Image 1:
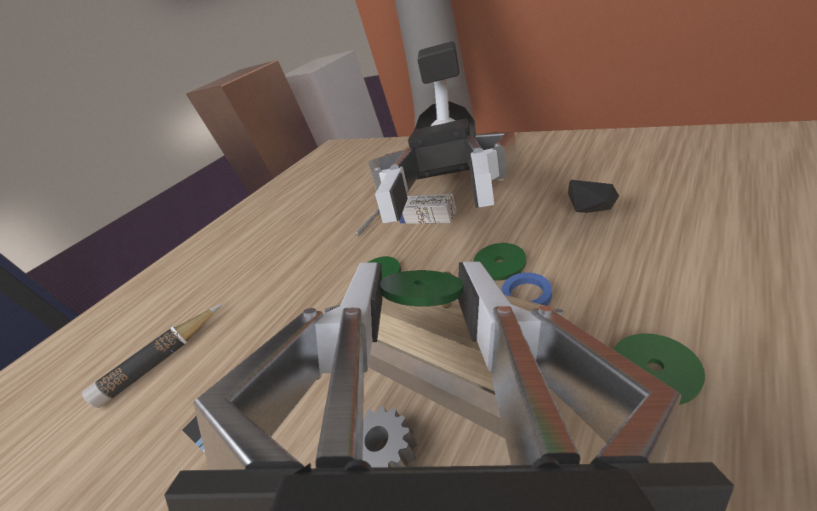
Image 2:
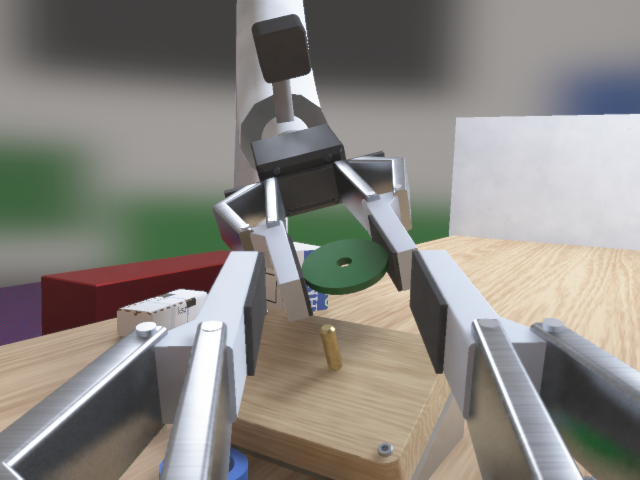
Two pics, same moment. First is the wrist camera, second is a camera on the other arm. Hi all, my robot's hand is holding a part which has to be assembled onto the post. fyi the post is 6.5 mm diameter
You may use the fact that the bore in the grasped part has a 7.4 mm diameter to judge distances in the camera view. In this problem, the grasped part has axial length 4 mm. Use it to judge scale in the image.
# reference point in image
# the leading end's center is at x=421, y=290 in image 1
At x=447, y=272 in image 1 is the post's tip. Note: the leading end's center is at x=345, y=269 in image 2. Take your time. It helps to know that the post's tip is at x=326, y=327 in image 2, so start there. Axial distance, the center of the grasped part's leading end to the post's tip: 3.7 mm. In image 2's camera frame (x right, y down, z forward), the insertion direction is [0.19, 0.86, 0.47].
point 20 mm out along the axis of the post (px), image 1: x=448, y=240
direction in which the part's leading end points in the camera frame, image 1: [0.01, 0.96, 0.26]
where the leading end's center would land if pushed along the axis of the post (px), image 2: x=346, y=275
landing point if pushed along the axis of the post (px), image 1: x=421, y=297

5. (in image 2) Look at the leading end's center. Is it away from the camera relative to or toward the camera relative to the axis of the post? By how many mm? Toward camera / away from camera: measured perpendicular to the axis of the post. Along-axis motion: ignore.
away, 36.2 mm

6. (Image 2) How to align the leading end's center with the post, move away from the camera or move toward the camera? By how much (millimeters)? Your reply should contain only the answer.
toward, 36.2 mm

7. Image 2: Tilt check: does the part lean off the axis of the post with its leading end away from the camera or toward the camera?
away
